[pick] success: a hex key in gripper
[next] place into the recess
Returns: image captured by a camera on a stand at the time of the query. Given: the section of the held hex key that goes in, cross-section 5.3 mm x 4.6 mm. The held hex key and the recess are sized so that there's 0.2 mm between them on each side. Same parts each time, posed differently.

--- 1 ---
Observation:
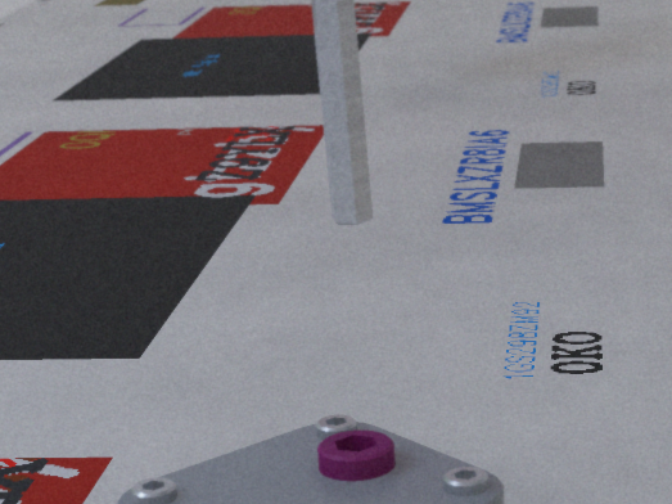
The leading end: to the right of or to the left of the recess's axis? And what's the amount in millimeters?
1 mm right

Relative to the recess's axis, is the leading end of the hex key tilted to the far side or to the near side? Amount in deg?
1° to the far side

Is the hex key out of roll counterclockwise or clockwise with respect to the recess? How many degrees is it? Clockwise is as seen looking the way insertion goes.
2° counterclockwise

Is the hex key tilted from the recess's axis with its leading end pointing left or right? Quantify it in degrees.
2° right
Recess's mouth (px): (355, 443)
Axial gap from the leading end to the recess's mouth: 29 mm

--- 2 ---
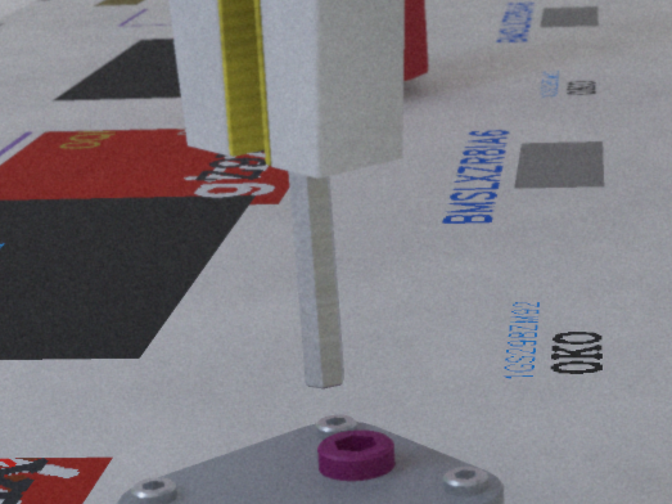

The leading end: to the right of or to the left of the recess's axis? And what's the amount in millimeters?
3 mm left

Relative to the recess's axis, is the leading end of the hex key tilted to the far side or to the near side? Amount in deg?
3° to the near side

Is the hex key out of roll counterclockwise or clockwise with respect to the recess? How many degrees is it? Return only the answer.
14° clockwise

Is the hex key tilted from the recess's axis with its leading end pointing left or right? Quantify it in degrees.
1° right
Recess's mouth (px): (355, 443)
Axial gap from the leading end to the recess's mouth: 9 mm

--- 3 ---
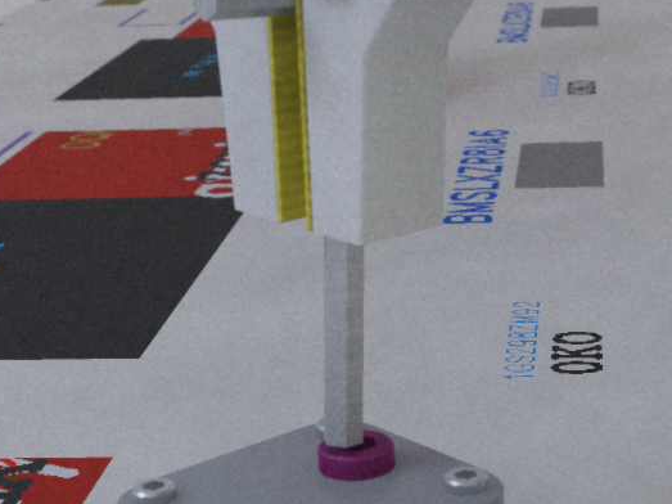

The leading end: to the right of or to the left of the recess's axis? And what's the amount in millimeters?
2 mm left

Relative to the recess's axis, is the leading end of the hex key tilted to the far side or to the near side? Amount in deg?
2° to the near side

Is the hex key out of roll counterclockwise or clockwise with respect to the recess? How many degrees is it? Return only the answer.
0°

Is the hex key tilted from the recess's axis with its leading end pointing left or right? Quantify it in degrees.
4° left
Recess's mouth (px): (355, 443)
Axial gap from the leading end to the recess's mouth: 1 mm

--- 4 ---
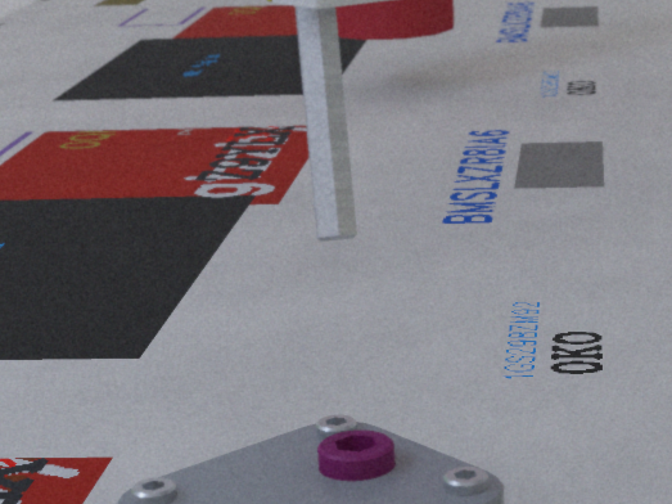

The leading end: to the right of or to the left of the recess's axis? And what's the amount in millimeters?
1 mm left

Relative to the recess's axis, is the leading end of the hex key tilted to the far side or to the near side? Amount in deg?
19° to the near side

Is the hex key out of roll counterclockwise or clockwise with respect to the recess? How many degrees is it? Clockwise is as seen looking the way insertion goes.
2° clockwise

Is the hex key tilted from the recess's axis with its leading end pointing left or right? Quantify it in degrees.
2° right
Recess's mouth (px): (355, 443)
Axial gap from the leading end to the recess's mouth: 28 mm
